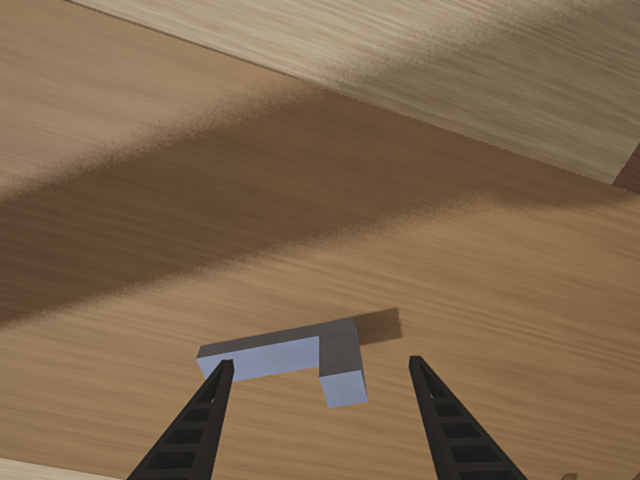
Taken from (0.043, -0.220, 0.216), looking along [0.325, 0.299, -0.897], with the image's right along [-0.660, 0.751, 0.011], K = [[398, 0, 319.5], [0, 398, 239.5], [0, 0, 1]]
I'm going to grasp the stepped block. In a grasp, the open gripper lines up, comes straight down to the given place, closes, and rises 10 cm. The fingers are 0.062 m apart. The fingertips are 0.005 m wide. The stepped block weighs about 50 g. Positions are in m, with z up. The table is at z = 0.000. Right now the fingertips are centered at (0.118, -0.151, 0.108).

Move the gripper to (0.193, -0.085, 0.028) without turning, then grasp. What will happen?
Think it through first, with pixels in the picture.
Open fingertips: (271, 392) and (367, 390)
Their height above the table: 0.028 m
Way in: clear.
Between the pads: nothing. They close 0.006 m to the side of it.
Answer: The fingers miss it, and close on air.

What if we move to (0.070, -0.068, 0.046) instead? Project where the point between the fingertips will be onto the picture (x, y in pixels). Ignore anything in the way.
(502, 303)

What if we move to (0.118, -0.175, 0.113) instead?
(267, 338)

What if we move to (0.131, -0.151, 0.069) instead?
(300, 317)

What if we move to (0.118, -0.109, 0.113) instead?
(406, 427)

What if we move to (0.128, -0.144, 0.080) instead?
(317, 337)

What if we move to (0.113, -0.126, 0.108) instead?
(381, 388)

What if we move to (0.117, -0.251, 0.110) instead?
(51, 187)
